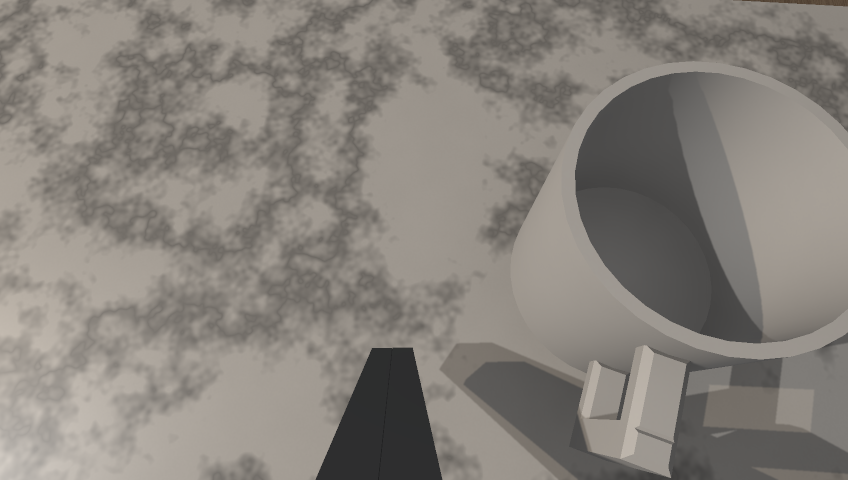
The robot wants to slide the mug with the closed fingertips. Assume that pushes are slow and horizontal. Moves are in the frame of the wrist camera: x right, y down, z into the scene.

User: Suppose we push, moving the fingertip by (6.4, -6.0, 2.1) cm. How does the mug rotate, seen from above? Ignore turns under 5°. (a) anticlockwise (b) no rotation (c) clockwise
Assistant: c

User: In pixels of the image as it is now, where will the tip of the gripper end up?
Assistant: (568, 185)

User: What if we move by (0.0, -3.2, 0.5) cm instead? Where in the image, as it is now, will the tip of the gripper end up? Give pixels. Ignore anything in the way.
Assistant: (394, 261)

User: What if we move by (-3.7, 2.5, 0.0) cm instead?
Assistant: (281, 435)

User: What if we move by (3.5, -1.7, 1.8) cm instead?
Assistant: (490, 299)
